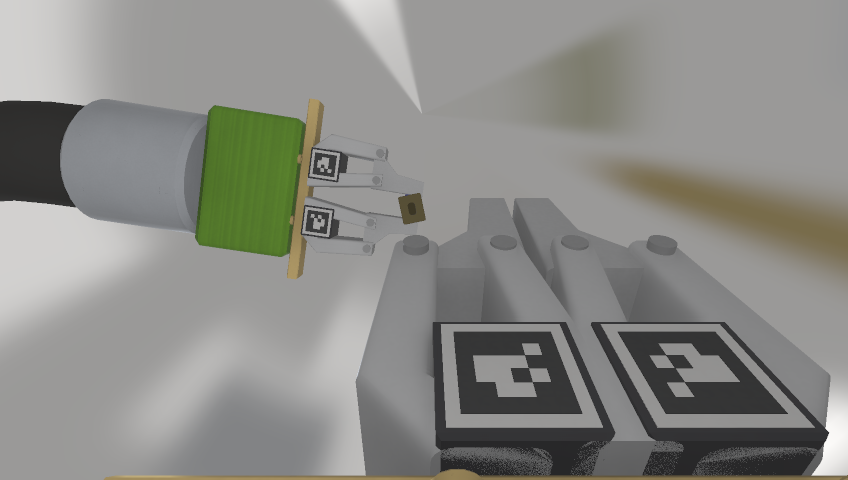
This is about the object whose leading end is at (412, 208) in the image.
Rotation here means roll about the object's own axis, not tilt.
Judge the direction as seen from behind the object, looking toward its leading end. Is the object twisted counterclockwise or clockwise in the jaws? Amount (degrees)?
clockwise, 20.5 degrees

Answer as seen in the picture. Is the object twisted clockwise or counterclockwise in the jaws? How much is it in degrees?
counterclockwise, 20.5 degrees
